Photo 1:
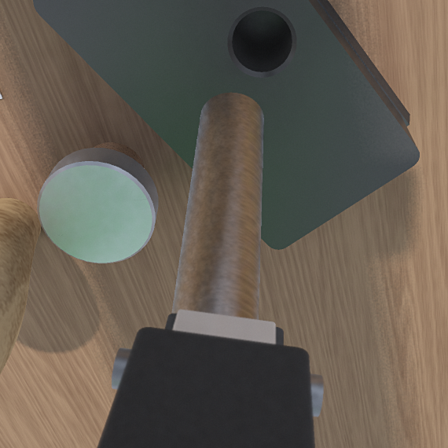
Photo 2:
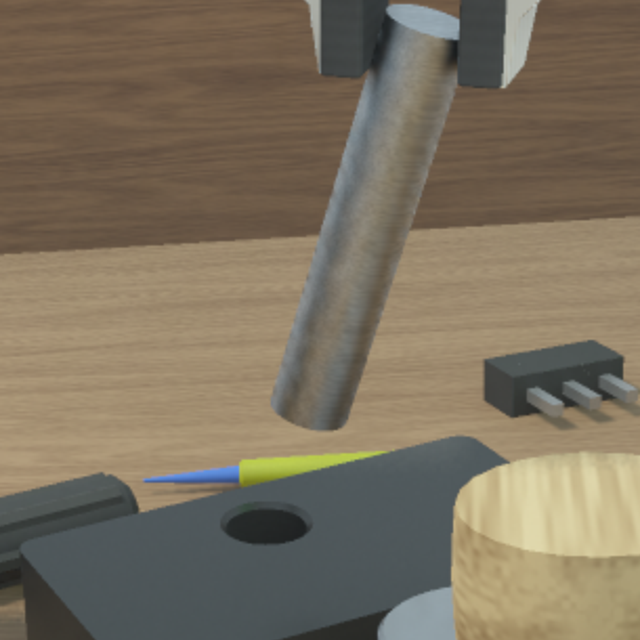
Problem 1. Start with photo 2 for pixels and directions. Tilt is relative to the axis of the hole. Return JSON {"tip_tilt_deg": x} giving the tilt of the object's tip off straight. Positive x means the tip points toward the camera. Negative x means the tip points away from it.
{"tip_tilt_deg": -4}

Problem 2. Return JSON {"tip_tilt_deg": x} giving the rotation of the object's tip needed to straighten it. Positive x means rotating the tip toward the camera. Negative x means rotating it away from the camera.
{"tip_tilt_deg": 4}

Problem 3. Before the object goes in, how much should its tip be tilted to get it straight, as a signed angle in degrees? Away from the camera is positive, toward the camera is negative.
-4°

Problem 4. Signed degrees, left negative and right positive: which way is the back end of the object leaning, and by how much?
+15°

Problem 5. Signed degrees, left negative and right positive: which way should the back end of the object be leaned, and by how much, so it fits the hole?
-15°

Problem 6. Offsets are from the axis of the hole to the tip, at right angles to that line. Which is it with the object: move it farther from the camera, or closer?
Move it farther from the camera, 9.4 mm.

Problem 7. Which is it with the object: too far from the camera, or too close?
Too close to the camera, 9.4 mm.

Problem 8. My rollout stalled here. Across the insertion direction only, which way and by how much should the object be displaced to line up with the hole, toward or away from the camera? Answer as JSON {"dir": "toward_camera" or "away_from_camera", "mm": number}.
{"dir": "away_from_camera", "mm": 9.4}

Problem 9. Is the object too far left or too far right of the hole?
right
